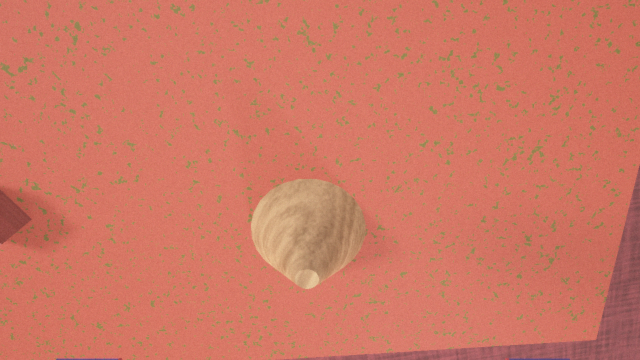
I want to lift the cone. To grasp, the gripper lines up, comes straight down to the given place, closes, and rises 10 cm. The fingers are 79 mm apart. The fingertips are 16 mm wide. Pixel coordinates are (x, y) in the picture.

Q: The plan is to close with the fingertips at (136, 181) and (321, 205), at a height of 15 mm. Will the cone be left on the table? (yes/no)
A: yes
